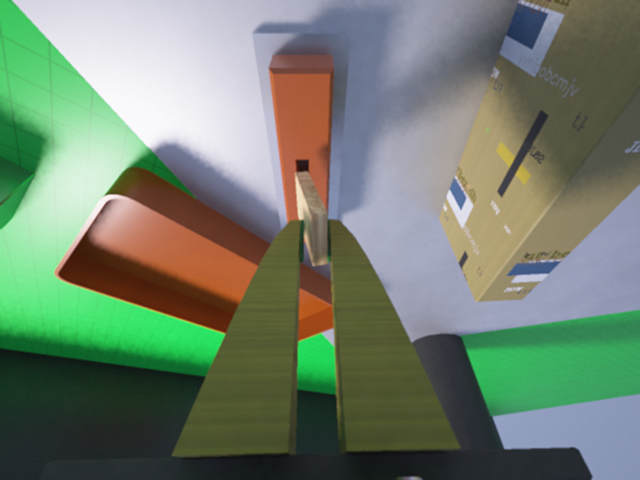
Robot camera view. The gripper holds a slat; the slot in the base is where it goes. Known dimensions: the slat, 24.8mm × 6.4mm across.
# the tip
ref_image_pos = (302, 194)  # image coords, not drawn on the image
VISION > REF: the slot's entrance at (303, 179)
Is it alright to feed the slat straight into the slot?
Not yet. Tilt the slat's back end 10 deg to the left and 15 deg away from the viewer, pivoting on its tip. Shift the slat 1.1 mm toward the viewer. Then slide it straight in.
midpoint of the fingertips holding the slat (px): (314, 222)
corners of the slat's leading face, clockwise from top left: (295, 172), (307, 171), (309, 214), (298, 215)
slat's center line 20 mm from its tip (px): (309, 213)
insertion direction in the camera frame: [-0.02, -0.75, 0.66]
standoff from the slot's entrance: 11.2 mm
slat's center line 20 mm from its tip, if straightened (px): (302, 221)
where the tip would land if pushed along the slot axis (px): (303, 181)
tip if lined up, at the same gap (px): (302, 192)
